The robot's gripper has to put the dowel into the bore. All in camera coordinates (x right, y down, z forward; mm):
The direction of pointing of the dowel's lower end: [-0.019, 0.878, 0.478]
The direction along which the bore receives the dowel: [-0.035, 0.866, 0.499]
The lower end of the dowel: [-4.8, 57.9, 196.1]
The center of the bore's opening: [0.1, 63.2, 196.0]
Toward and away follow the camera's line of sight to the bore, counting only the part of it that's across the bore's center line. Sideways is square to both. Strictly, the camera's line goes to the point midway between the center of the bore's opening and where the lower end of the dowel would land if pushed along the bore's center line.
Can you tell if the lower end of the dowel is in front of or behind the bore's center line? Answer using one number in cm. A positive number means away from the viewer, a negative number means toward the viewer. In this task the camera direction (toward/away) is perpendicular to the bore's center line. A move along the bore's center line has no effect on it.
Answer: 0.27
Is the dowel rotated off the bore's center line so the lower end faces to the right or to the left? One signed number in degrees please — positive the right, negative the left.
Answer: 1
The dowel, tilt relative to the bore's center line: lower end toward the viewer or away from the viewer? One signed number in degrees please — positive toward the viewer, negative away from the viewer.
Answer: 1
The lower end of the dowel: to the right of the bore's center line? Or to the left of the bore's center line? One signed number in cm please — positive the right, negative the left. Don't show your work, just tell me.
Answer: -0.51
